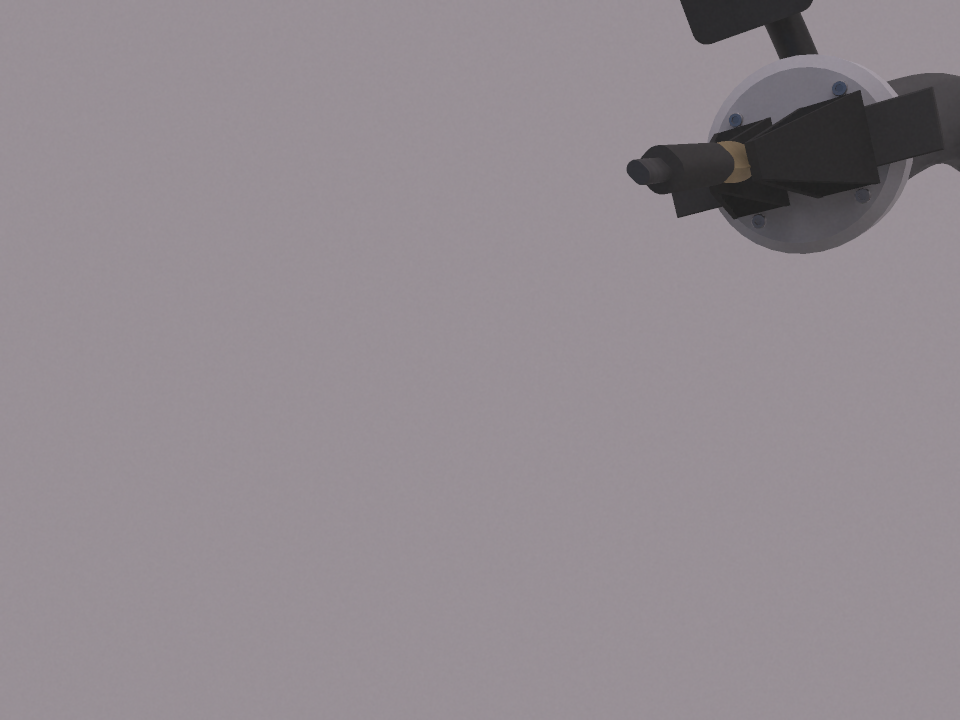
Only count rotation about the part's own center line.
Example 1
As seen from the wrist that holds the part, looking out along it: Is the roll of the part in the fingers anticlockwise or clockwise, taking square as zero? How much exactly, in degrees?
Clockwise, 31.9°
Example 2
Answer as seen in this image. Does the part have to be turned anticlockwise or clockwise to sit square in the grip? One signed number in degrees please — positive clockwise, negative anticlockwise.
31.9
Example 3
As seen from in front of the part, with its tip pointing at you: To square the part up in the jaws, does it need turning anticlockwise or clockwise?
Clockwise
